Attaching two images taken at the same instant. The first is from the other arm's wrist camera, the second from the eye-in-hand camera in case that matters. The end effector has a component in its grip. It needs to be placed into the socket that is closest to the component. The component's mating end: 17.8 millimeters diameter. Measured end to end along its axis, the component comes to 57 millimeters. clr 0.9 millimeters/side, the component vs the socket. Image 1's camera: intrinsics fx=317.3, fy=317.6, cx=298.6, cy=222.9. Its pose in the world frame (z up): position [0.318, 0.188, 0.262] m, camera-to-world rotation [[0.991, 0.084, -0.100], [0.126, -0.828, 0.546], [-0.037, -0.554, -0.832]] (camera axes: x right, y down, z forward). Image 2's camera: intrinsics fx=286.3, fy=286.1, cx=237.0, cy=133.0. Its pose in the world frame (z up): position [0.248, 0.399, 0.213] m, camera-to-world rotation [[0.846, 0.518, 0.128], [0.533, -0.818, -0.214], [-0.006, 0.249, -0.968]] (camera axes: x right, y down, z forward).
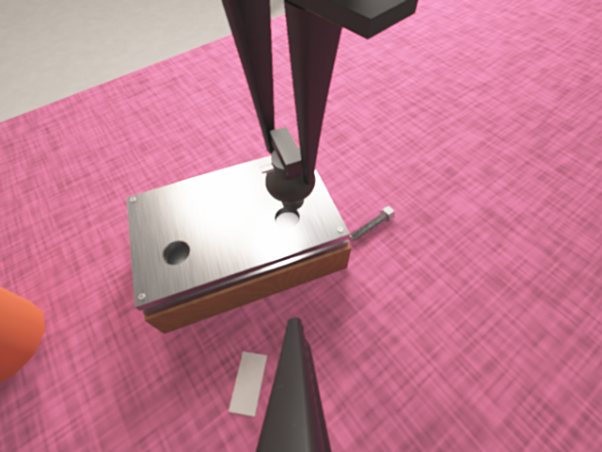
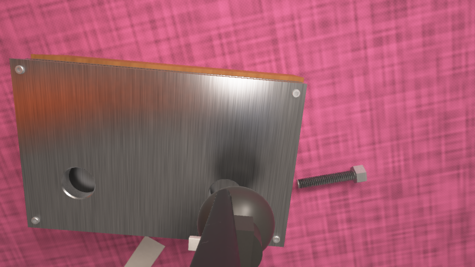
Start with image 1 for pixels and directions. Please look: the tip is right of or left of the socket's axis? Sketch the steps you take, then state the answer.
Tip at [293, 202], socket at [287, 216]
Gap along the axis ≈ 12.1 mm
Pushed straight in, it lands at [293, 211]
Its miss has a component of 7.3 px right
Scale that way ≈ 1.26 px/mm
Offset = 7.3 / 1.26 = 5.8 mm
Answer: Right
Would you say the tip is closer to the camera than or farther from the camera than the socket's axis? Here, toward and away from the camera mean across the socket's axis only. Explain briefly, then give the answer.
Image 1: tip at [293, 202], socket at [287, 216]
Image 2: tip at [236, 200], socket at [225, 195]
Let g be the gap along the axis, d the offset away from image 1's camera, and s the offset to the right in image 1
s ≈ 5.8 mm
In image 1 it looks 10.8 mm out along the axis: 0.58 g + 0.82 d - 0.02 s = 10.8
In image 2 it looks 2.4 mm out along the axis: 0.45 g - 0.87 d + 0.2 s = 2.4
Solving: g = 12.0 mm, d = 4.8 mm
Answer: Farther
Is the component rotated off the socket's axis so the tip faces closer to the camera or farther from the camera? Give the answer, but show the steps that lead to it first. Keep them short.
Tip at [293, 202]
50 mm back along its center line: [287, 152]
If it were straight, that would be at [288, 154]
The difference has a component of 1.5 px farther from the camera
At about 1.11 px/mm, that's 1.5 / 1.11 = 1.4 mm
Its tail end leans asin(1.4 / 50) = 2° that way, so its tip points closer to the camera
Answer: Closer
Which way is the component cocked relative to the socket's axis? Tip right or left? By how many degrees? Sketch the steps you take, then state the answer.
Tip at [293, 202]
50 mm back along its center line: [287, 152]
If it were straight, that would be at [288, 154]
The difference has a component of 1.5 px left
At about 1.56 px/mm, that's 1.5 / 1.56 = 1.0 mm
Its tail end leans asin(1.0 / 50) = 1° that way, so its tip points right
Answer: Right, 1 degree
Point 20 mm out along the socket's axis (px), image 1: [285, 201]
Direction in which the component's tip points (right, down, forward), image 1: [0.06, 0.57, 0.82]
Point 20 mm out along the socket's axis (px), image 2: [223, 212]
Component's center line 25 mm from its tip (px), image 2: [235, 224]
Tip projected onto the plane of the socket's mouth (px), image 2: [236, 191]
